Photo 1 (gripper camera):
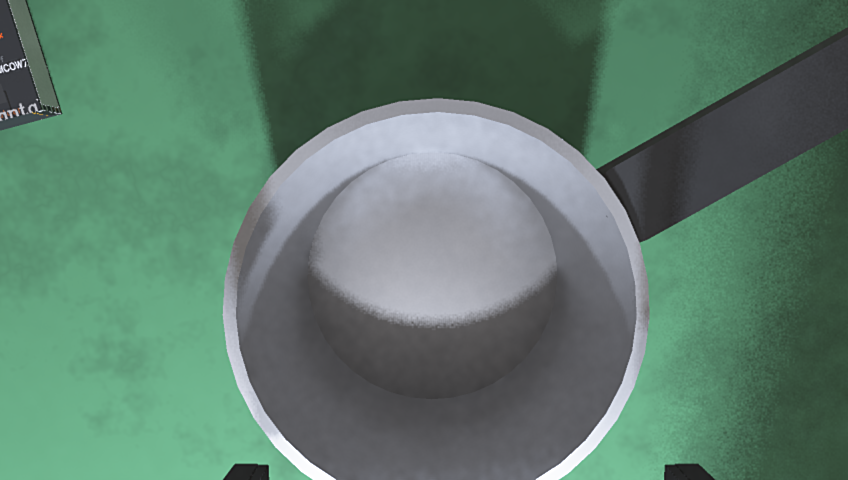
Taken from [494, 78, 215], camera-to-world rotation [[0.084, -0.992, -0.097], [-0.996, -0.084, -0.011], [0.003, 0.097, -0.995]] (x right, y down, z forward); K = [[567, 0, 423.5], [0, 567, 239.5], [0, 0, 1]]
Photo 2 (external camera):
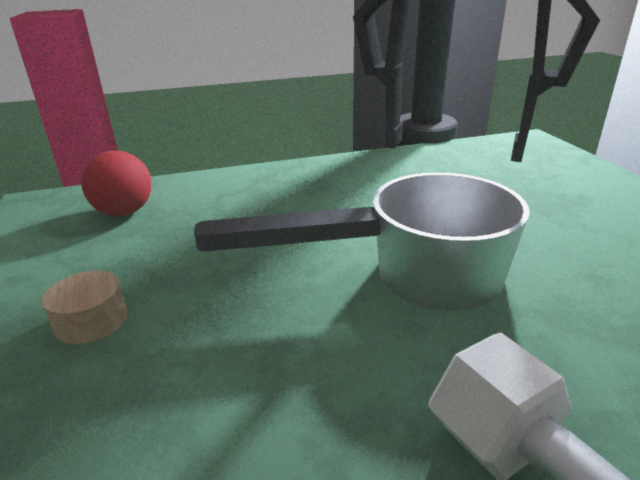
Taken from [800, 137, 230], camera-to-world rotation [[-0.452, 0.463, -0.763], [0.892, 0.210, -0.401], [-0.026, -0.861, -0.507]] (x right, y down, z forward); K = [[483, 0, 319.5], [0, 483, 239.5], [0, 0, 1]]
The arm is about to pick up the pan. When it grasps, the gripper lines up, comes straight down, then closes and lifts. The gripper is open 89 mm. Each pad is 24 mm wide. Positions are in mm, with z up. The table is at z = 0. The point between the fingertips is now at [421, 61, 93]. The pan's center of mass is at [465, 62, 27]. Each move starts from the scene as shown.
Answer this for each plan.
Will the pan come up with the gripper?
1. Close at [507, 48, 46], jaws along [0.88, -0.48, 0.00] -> Yes
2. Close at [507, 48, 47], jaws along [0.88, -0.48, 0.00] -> Yes
